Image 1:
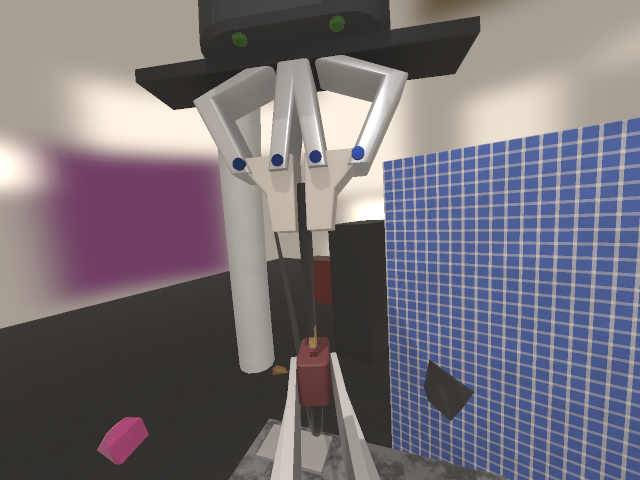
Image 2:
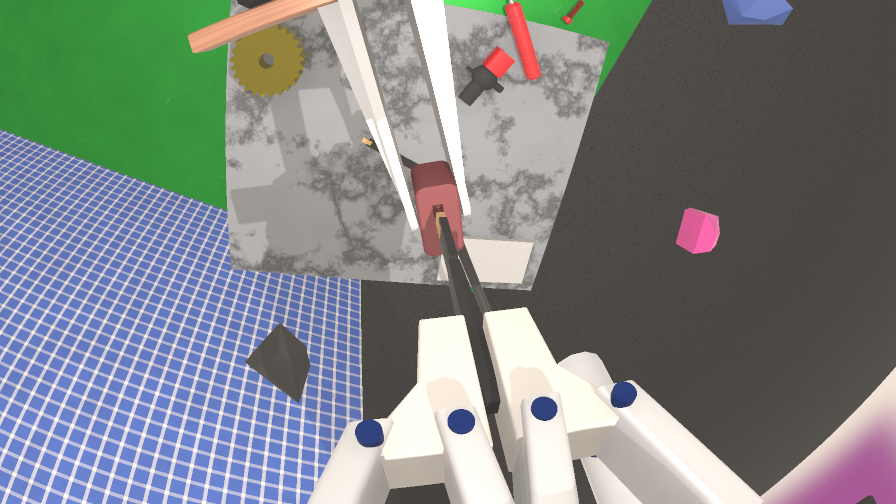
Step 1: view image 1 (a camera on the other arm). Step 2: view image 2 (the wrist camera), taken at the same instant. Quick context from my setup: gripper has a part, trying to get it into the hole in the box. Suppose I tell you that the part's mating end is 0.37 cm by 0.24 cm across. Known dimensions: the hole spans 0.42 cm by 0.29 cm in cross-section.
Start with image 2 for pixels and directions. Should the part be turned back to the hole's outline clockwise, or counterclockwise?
counterclockwise
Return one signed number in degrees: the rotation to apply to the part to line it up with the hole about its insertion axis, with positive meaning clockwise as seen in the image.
-9
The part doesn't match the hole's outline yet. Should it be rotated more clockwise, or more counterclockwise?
It should be rotated more counterclockwise.
